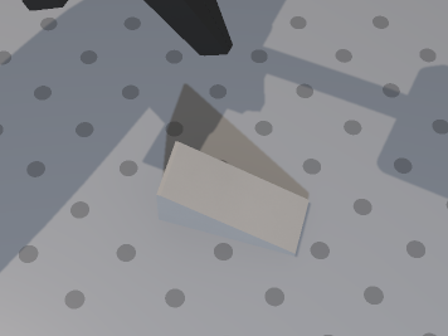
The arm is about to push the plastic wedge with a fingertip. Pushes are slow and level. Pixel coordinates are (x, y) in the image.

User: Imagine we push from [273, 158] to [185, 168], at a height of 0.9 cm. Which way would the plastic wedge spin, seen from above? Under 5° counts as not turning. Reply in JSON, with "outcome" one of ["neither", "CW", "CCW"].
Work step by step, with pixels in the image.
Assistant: In the image, it goes mostly left.
The center of mass is at [216, 197].
The push's line passes above the center of mass.
Pushing left, above the center of mass, turns it counterclockwise.
Answer: {"outcome": "CCW"}
